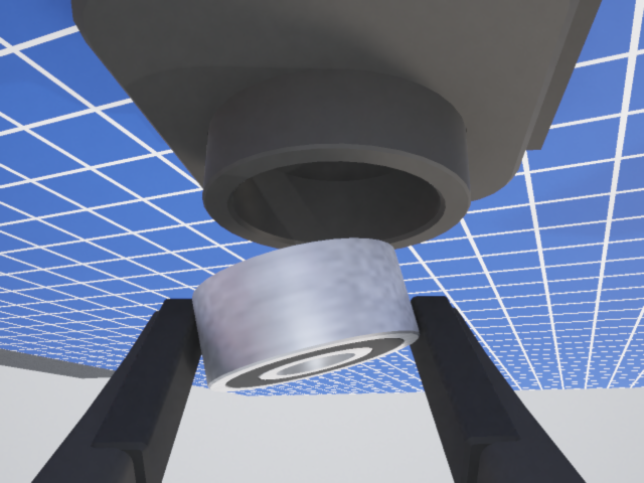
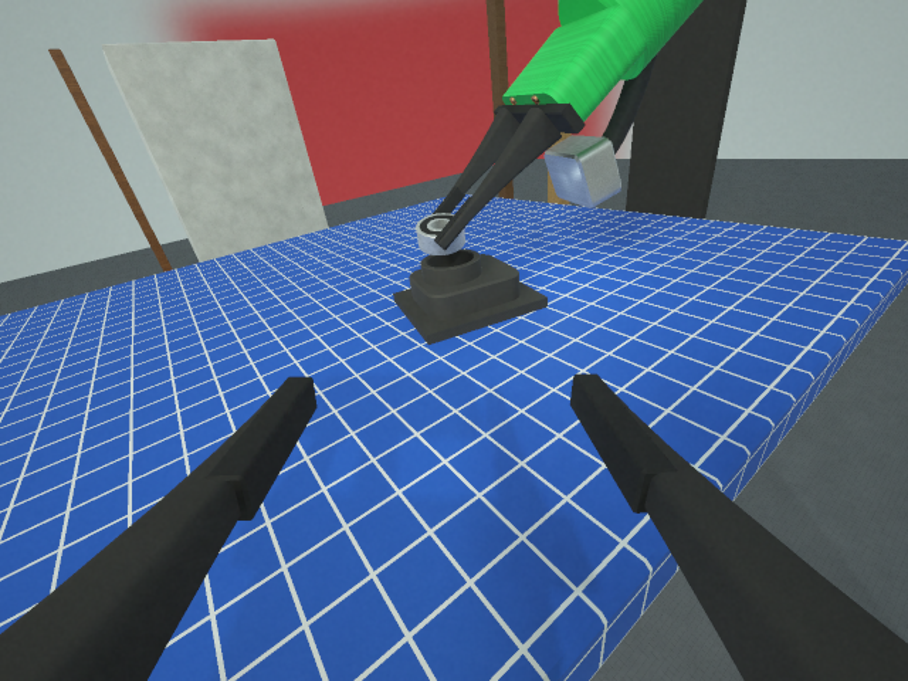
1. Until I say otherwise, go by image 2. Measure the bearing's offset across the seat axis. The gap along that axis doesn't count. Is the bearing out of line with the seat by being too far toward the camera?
No
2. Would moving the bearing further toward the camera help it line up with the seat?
Yes
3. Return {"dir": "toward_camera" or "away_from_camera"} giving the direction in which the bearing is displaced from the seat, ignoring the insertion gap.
{"dir": "away_from_camera"}
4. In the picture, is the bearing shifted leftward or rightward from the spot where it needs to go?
It's shifted leftward.
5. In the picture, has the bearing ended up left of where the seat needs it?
Yes
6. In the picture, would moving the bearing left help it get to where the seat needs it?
No
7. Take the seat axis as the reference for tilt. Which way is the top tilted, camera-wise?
Toward the camera.
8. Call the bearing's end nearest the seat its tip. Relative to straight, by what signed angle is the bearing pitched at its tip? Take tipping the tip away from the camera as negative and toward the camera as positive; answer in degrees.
-15°
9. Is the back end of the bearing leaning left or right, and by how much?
Right, 2°
